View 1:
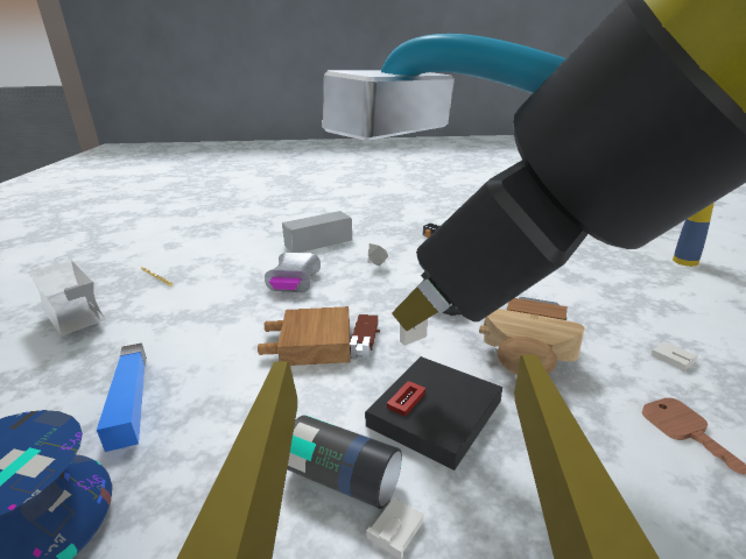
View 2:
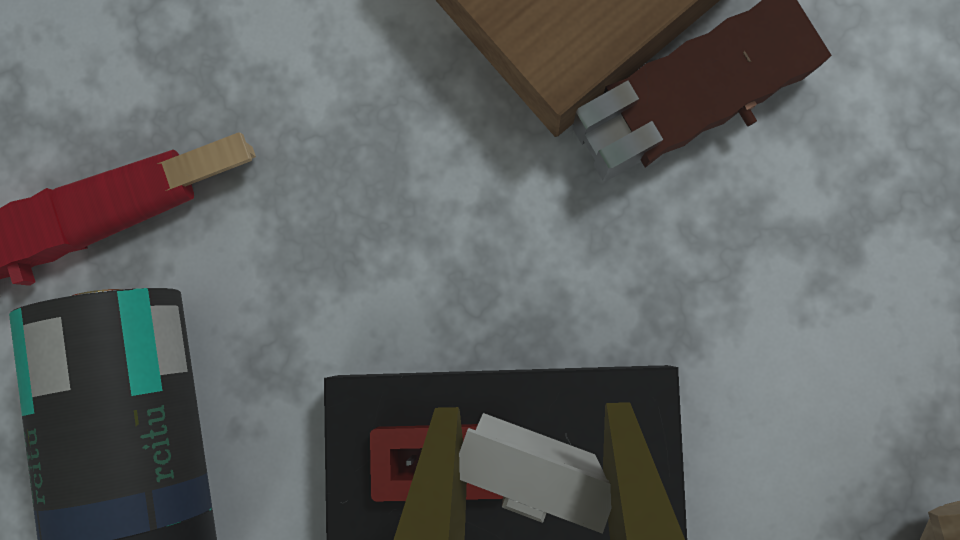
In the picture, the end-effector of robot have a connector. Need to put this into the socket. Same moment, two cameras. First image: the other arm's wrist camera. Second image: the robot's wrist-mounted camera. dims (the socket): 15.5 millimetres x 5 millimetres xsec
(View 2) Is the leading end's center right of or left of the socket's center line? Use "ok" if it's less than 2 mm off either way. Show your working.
Leading end at x=532, y=450, socket at x=438, y=463
Gap along the axis ≈ 25.3 mm
Pushed straight in, it lands at x=532, y=428
Its miss has a component of 93.5 px right
Scale that way ≈ 6.32 px/mm
Offset = 93.5 / 6.32 = 14.8 mm
Answer: Right
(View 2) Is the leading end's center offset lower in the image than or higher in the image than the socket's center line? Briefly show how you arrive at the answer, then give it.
Leading end at x=532, y=450, socket at x=438, y=463
Gap along the axis ≈ 25.3 mm
Pushed straight in, it lands at x=532, y=428
Its miss has a component of 36.0 px up in the image
Scale that way ≈ 6.42 px/mm
Offset = 36.0 / 6.42 = 5.6 mm
Answer: Higher
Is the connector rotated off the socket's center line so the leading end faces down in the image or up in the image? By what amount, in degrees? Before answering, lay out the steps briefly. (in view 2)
Leading end at x=532, y=450
10 mm back along its center line: x=533, y=464
If it were straight, that would be at x=533, y=461
The difference has a component of 2.4 px down in the image
At about 8.85 px/mm, that's 2.4 / 8.85 = 0.3 mm
Its rear end leans asin(0.3 / 10) = 2° that way, so its leading end points up in the image
Answer: Up, 2°
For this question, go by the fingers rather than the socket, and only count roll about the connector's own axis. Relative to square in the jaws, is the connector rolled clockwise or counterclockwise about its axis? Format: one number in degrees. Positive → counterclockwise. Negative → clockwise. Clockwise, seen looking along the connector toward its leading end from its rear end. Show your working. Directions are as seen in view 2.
Across its leading end, its midline runs from x=477, y=429 to x=588, y=470
Square in the fingers, that would run from x=473, y=451 to x=592, y=448
So it's rolled about 22° clockwise
Answer: -22
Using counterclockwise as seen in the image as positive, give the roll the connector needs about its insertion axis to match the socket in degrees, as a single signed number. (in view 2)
22
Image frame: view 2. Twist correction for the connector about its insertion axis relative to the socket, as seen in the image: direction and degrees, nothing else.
counterclockwise 22°
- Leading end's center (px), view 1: x=413, y=339
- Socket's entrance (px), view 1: x=406, y=395
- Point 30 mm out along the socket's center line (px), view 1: x=406, y=349
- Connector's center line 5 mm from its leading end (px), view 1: x=413, y=331
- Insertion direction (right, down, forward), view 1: [0.03, 0.89, 0.45]
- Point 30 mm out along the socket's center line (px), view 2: x=411, y=501
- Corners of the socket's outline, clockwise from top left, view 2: x=389, y=449, x=486, y=446, x=487, y=478, x=390, y=480
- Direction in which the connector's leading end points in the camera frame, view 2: [0.06, 0.06, 1.00]
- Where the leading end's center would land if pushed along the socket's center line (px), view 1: x=412, y=377
